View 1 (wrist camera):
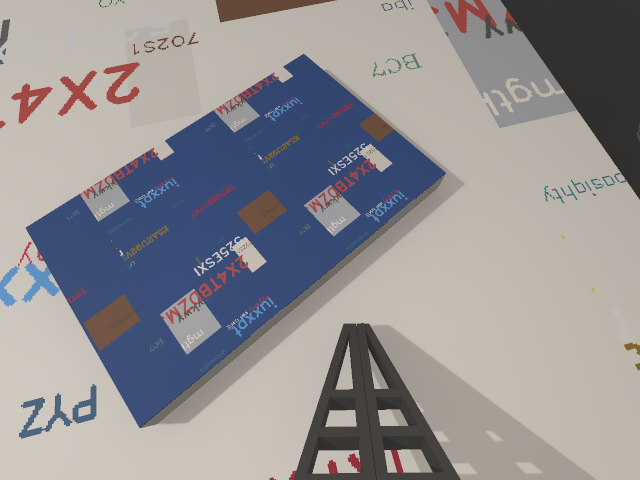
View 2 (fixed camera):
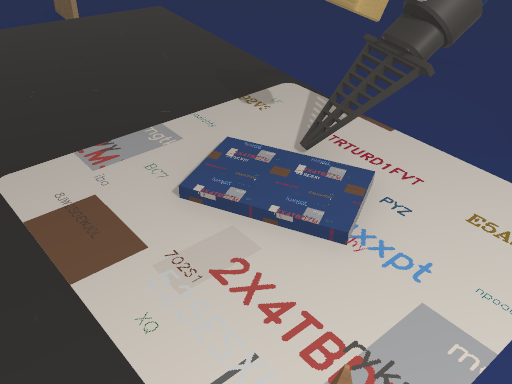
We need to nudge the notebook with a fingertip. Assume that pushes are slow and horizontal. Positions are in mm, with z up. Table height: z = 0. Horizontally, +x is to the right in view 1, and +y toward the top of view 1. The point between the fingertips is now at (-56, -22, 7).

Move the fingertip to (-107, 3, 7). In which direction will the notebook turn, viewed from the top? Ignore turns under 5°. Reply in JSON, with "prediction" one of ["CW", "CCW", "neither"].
{"prediction": "CW"}

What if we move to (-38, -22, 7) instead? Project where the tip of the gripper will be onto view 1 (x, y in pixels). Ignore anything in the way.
(407, 329)

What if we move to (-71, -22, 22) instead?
(309, 322)
